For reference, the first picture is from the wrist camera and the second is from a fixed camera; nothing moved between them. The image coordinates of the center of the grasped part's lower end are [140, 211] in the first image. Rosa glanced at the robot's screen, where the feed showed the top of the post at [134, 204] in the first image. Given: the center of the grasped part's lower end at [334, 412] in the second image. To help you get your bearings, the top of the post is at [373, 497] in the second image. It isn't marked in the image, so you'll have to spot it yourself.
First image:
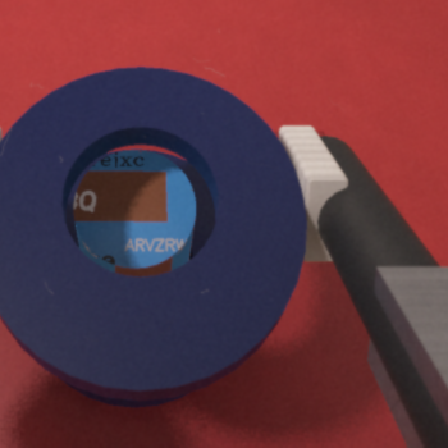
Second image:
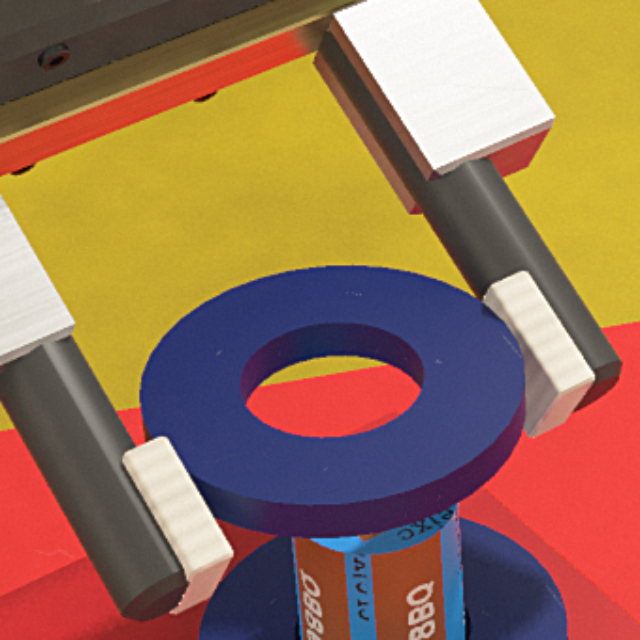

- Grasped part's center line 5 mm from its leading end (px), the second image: [332, 386]
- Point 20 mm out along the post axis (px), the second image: [365, 392]
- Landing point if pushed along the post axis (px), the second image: [339, 476]
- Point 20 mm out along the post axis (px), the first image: [134, 153]
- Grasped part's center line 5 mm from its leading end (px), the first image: [140, 198]
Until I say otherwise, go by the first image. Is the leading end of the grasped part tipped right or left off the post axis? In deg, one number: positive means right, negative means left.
0
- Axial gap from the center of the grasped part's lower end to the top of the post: 12.3 mm
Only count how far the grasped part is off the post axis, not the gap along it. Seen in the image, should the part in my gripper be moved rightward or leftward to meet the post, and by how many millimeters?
Leftward, 1.1 mm
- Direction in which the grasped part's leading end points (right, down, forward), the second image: [0.05, 0.85, 0.53]
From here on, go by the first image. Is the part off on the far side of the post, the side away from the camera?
No
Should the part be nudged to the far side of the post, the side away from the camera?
Yes
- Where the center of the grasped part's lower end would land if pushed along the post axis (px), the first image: [140, 239]
